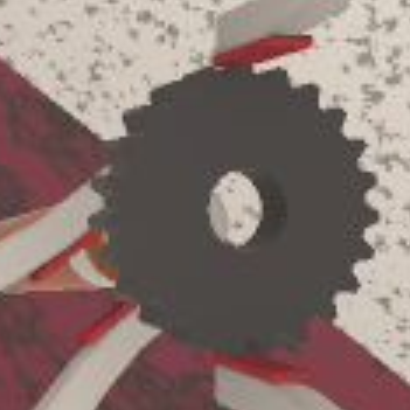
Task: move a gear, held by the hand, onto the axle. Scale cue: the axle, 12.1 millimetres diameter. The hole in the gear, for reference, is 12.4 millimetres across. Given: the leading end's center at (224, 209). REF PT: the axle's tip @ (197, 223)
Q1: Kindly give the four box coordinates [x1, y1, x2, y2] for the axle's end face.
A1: [170, 194, 224, 252]
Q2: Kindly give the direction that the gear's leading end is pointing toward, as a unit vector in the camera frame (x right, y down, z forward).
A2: [-0.29, 0.02, 0.96]
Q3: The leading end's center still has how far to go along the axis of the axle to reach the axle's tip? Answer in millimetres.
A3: 5 mm
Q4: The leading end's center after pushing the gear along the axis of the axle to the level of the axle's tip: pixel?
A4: (212, 212)
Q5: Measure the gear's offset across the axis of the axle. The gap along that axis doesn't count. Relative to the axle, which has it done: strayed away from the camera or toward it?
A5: away
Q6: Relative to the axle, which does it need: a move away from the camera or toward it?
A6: toward
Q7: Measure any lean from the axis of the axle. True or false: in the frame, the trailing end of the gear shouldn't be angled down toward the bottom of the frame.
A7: True
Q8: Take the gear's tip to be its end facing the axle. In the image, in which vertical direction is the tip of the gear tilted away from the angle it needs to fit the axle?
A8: Up
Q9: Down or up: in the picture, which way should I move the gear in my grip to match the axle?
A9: down
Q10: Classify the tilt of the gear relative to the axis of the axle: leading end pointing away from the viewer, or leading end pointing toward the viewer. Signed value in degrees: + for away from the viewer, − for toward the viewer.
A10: +4.3
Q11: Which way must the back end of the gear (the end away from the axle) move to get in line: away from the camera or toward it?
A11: Away from the camera
